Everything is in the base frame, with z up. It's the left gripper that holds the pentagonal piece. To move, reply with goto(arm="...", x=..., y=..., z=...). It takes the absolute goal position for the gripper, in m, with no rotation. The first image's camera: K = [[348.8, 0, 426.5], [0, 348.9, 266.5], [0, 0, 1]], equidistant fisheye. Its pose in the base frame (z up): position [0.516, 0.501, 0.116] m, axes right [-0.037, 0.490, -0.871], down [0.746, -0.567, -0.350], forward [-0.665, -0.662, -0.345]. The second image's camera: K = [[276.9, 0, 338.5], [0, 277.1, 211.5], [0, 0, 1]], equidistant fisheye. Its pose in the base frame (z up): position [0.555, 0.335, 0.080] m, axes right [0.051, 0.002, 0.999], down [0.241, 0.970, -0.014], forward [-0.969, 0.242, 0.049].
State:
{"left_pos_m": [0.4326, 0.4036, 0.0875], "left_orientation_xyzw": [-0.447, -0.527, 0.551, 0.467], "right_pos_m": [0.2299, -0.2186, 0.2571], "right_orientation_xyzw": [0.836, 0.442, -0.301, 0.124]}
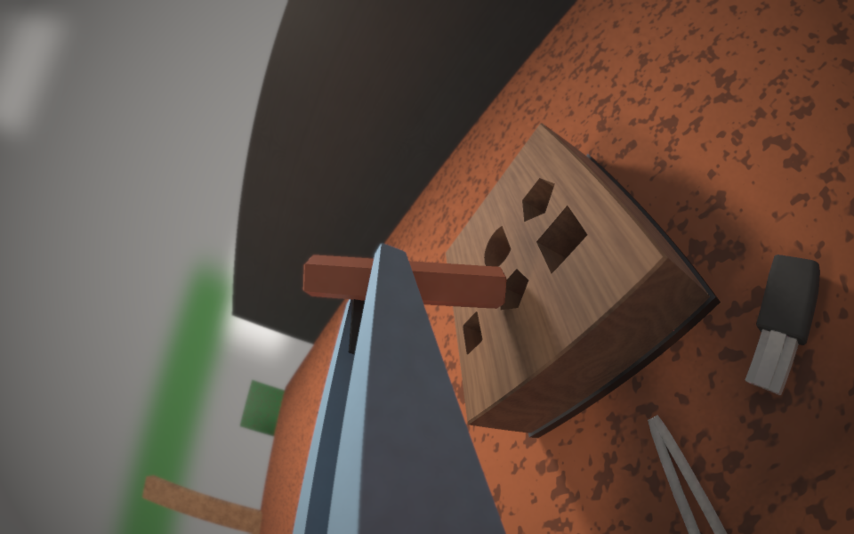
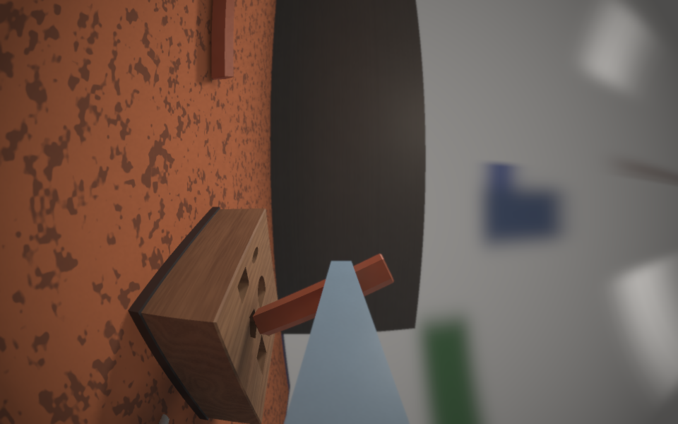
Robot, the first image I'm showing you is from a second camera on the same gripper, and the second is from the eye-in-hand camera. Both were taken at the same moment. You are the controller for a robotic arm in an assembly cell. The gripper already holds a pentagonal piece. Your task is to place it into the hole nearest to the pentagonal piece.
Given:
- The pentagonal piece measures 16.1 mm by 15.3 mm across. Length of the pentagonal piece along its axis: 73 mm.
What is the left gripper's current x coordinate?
0.4326
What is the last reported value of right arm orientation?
[0.836, 0.442, -0.301, 0.124]
